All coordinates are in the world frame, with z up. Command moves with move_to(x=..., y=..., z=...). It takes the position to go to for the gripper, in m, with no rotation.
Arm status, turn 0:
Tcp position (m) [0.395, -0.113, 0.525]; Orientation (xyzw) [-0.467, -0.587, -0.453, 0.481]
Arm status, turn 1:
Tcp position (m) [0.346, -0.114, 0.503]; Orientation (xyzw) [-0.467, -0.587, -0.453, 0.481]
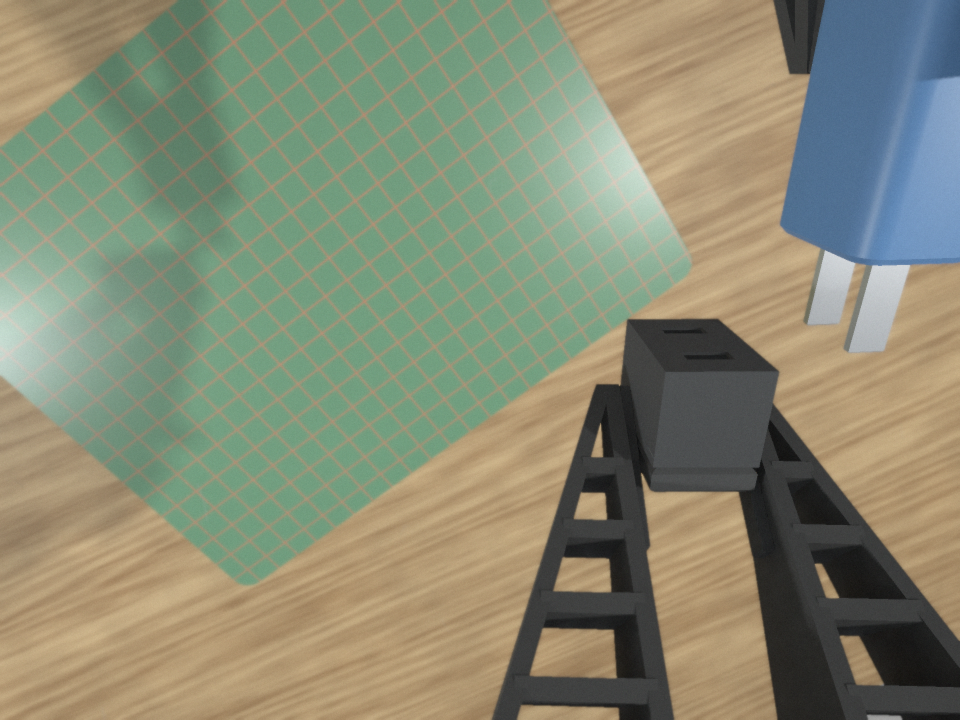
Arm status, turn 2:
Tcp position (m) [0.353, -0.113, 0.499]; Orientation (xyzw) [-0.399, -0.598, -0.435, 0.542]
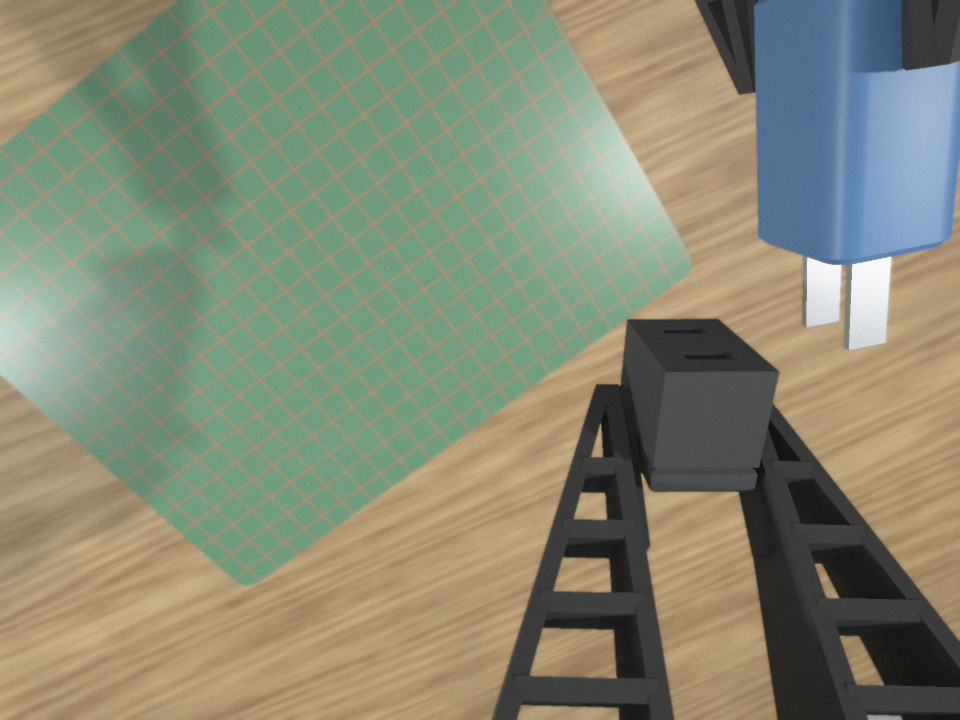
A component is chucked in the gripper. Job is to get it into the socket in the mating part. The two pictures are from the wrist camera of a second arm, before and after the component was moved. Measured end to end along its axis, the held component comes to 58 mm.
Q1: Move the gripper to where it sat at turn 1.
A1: move_to(x=0.346, y=-0.114, z=0.503)
